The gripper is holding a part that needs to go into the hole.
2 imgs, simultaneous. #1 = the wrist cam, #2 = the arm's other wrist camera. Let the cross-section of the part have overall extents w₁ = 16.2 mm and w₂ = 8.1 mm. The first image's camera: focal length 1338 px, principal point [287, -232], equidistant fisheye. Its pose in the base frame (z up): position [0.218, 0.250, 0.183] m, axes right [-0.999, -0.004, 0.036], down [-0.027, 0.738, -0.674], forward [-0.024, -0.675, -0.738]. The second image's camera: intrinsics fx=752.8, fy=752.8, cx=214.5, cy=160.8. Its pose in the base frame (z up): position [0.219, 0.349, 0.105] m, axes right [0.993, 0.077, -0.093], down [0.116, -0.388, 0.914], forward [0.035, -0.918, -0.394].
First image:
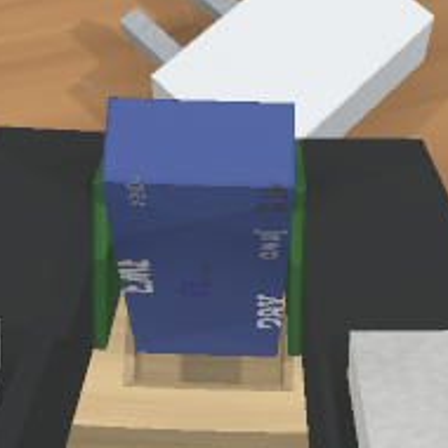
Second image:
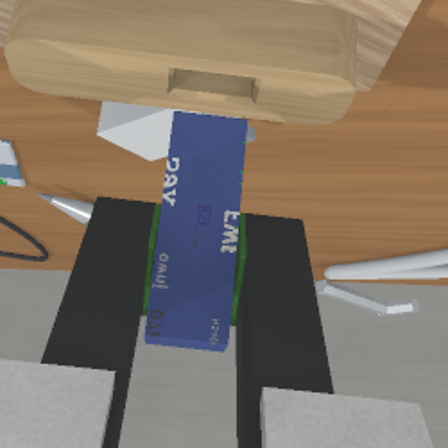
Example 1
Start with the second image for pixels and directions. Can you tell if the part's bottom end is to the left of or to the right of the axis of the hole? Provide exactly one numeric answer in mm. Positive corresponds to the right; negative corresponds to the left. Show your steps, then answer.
Tip at [209, 122], hole at [213, 86]
Gap along the axis ≈ 9.5 mm
Pushed straight in, it lands at [213, 85]
Its miss has a component of 0.2 px to the right
Scale that way ≈ 4.4 px/mm
Offset = 0.2 / 4.4 = 0.0 mm
Answer: 0.0
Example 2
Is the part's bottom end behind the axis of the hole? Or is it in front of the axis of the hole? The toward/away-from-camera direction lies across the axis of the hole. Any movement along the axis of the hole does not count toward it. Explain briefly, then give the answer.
The second image: tip at [209, 122], hole at [213, 86]
The first image: tip at [207, 323], hole at [209, 341]
Let g be the gap along the axis, d the offset away from the second image's camera, and s the offset to the right in the second image
s ≈ 0.0 mm
In the second image it looks 7.9 mm out along the axis: 0.88 g + 0.48 d = 7.9
In the first image it looks 2.1 mm out along the axis: 0.31 g + 0.95 d + 0.05 s = 2.1
Solving: g = 9.5 mm, d = -0.9 mm
Answer: In front
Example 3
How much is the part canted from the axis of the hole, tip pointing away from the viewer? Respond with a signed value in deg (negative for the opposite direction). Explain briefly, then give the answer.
Tip at [209, 122]
30 mm back along its center line: [195, 252]
If it were straight, that would be at [195, 252]
The difference has a component of 0.0 px toward the viewer
At about 1.36 px/mm, that's 0.0 / 1.36 = 0.0 mm
Its back end leans asin(0.0 / 30) = 0° that way
Answer: 0
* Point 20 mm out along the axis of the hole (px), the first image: [206, 286]
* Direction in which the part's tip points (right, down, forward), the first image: [-0.04, 0.67, 0.74]
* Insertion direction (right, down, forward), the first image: [-0.04, 0.67, 0.74]
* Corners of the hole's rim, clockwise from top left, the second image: [173, 70], [256, 80], [250, 102], [172, 92]
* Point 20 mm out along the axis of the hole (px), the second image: [204, 167]
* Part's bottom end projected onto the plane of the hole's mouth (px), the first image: [209, 347]
